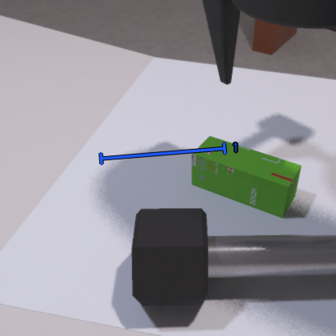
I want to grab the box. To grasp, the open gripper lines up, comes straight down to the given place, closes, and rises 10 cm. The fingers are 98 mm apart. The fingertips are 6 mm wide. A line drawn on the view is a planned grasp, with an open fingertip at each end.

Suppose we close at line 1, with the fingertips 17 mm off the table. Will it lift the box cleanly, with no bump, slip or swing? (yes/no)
no
